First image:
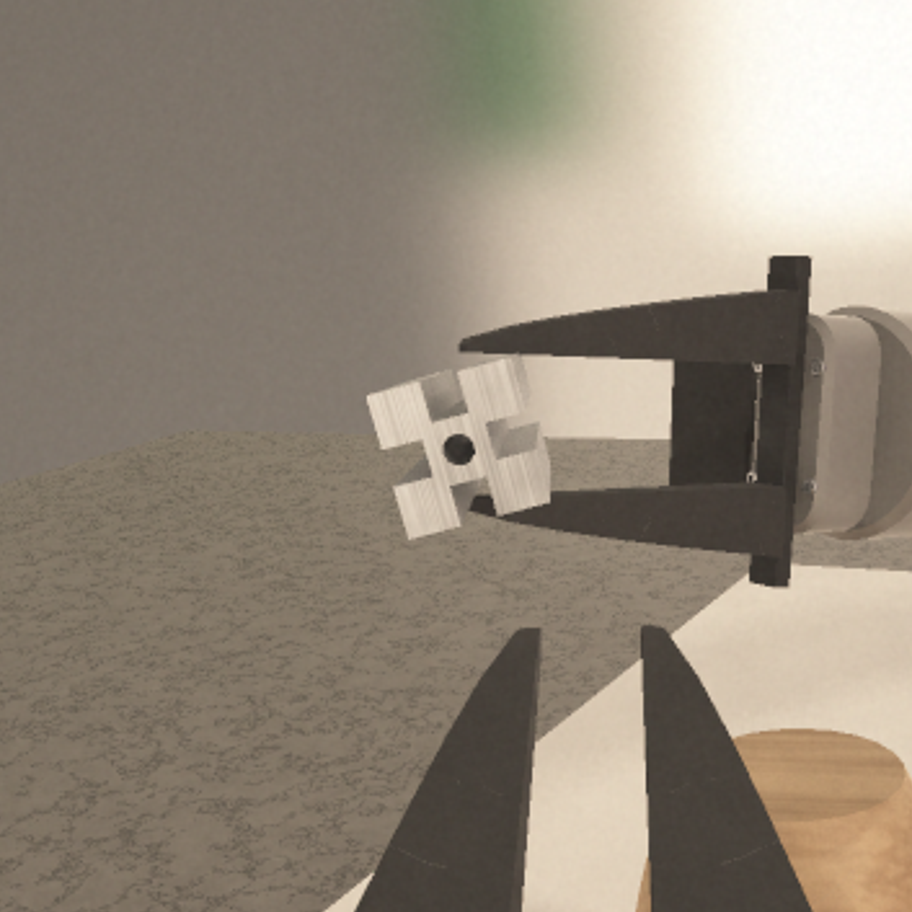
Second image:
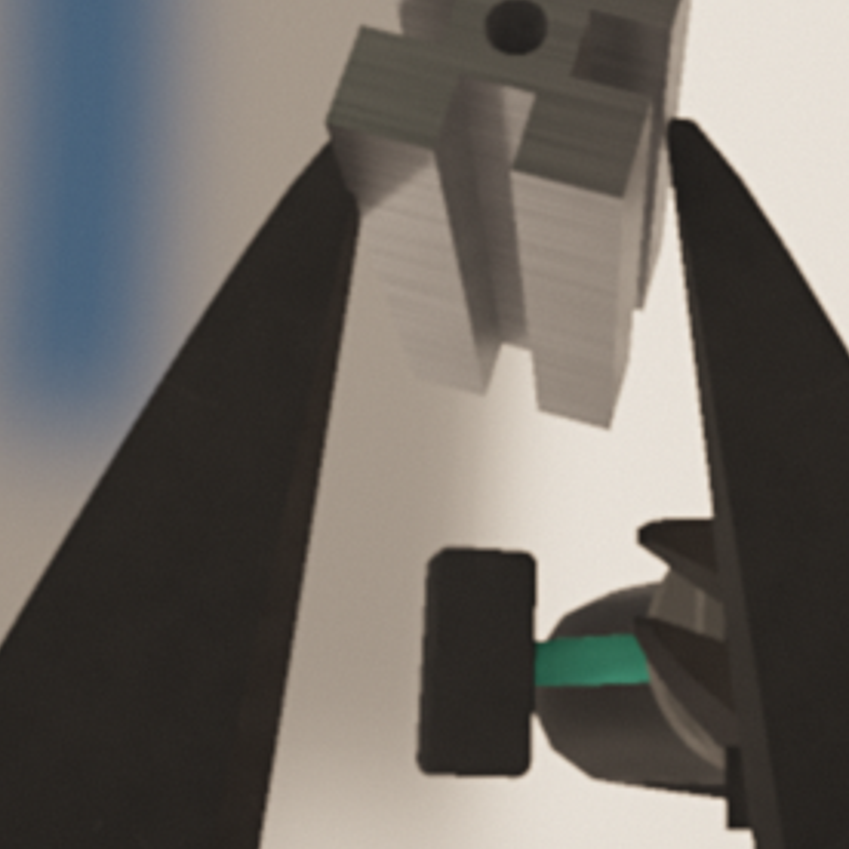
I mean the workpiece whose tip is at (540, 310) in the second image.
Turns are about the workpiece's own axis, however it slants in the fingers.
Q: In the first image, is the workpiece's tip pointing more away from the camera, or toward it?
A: toward
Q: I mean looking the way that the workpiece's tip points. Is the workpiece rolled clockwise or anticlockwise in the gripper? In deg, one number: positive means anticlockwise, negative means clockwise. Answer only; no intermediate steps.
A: -17
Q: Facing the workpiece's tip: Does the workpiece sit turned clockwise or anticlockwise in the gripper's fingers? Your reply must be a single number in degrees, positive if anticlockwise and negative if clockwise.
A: 17
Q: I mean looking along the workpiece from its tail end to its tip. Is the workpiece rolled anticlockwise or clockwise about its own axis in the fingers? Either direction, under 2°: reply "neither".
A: clockwise
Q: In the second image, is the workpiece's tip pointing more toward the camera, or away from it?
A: away
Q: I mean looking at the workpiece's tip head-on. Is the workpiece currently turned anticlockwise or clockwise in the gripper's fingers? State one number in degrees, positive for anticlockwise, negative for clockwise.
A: 17
